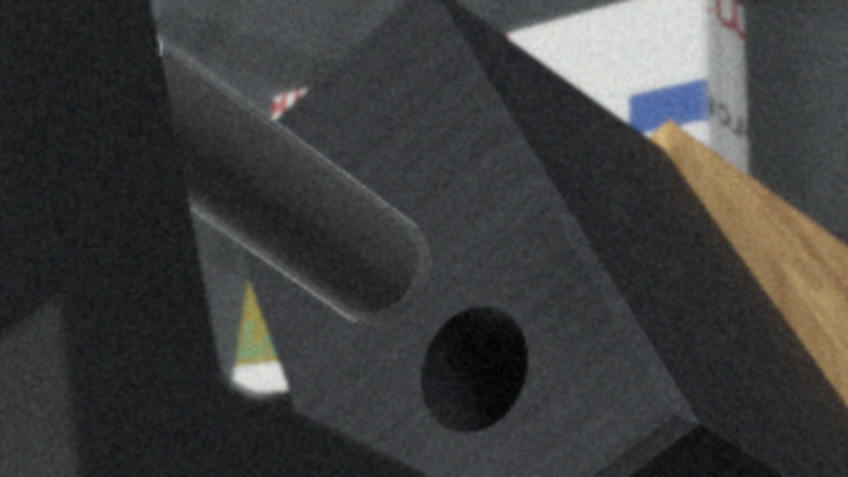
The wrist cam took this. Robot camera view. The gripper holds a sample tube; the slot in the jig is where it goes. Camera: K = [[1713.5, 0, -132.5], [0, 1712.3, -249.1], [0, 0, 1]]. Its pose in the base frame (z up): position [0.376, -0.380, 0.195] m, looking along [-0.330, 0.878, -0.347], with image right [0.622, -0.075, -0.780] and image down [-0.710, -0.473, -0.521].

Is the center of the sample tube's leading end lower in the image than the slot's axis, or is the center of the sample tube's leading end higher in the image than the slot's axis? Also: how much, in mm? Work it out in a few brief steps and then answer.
Tip at (387, 275), slot at (473, 368)
Gap along the axis ≈ 9.5 mm
Pushed straight in, it lands at (473, 328)
Its miss has a component of 34.6 px up in the image
Scale that way ≈ 13.64 px/mm
Offset = 34.6 / 13.64 = 2.5 mm
So: 2.5 mm higher

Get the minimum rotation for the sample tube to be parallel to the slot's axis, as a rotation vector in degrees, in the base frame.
[1, -3, 0]

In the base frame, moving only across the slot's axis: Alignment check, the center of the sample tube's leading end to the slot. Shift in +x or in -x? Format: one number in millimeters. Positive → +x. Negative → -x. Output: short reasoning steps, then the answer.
Move down in the image ≈ 2.5 mm, along [-0.89, -0.46, 0.00]
Move away from the camera ≈ -1.8 mm, along [-0.46, 0.89, 0.00]
x: 2.5 × -0.89 + -1.8 × -0.46 = -1.4 mm
So: -1.4

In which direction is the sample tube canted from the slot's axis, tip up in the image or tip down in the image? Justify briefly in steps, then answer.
Tip at (387, 275)
20 mm back along its center line: (199, 140)
If it were straight, that would be at (190, 154)
The difference has a component of 16.4 px up in the image
At about 14.68 px/mm, that's 16.4 / 14.68 = 1.1 mm
Its rear end leans asin(1.1 / 20) = 3° that way, so its tip points down in the image
So: Down

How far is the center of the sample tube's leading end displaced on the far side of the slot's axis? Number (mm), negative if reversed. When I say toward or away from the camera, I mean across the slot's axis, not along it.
1.8

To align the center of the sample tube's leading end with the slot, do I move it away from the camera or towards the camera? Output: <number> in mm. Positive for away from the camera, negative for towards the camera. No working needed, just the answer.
-1.8

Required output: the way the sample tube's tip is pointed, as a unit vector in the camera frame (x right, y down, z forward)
[0.75, 0.57, 0.34]
